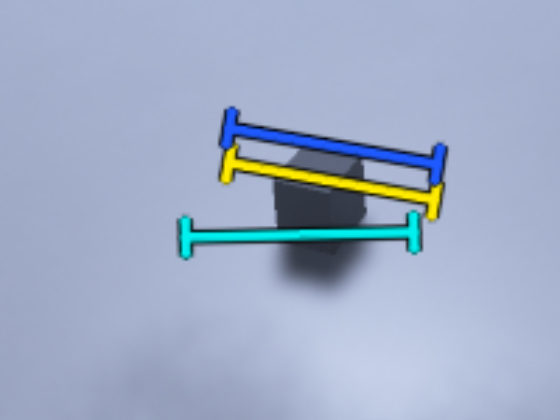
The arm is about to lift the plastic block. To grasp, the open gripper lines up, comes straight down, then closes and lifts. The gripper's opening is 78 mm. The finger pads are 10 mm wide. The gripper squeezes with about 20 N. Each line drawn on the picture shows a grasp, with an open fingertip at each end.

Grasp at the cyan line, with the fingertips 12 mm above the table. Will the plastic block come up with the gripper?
No
